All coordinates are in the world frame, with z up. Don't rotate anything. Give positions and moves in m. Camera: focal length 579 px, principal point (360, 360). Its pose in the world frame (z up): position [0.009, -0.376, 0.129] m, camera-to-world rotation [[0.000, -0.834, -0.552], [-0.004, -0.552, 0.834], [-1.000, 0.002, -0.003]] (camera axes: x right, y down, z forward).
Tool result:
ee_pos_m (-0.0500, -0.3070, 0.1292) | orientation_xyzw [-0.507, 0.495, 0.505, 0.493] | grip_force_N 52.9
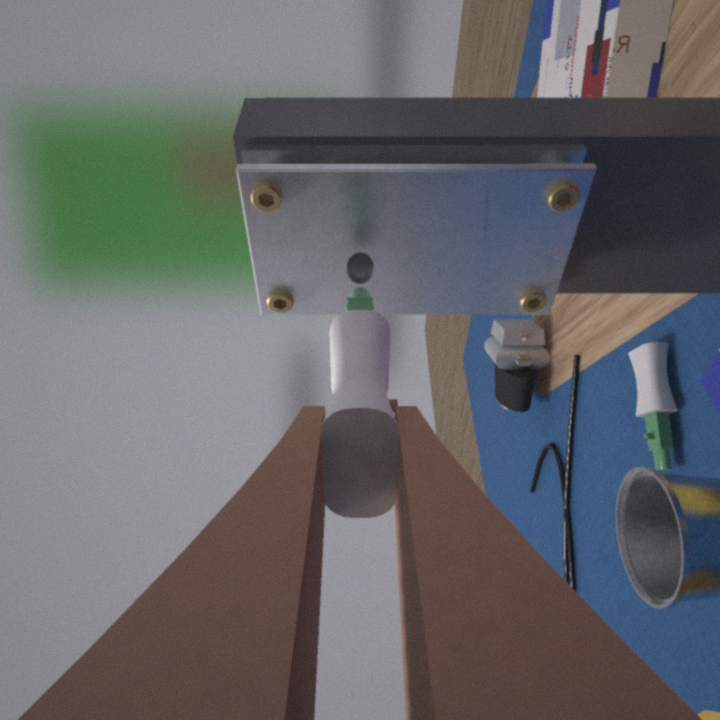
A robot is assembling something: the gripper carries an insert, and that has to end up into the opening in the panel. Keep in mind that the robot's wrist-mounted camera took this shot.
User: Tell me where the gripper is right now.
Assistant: (-0.0500, -0.3070, 0.1292)
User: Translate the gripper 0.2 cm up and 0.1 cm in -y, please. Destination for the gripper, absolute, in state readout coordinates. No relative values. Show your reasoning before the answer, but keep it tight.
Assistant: Now at (-0.0500, -0.3070, 0.1292)
Move by (0.0000, -0.0010, 0.0020)
x: -0.0500 + 0.0000 = -0.0500
y: -0.3070 - 0.0010 = -0.3080
z: 0.1292 + 0.0020 = 0.1312
Answer: (-0.0500, -0.3080, 0.1312)
